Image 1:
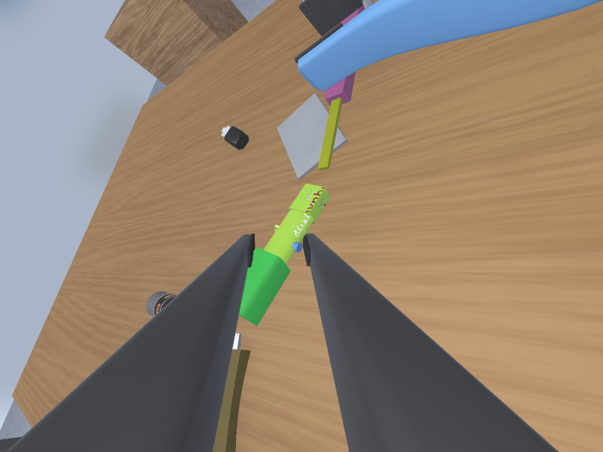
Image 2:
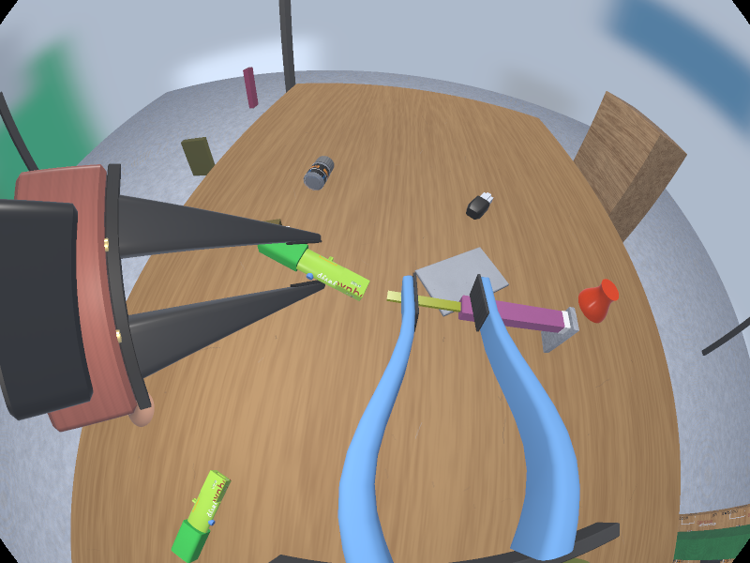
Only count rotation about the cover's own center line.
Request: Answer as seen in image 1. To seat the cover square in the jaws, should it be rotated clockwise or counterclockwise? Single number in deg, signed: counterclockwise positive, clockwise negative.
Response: -27
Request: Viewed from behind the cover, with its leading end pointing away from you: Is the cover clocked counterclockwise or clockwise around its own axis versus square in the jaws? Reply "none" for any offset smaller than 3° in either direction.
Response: counterclockwise
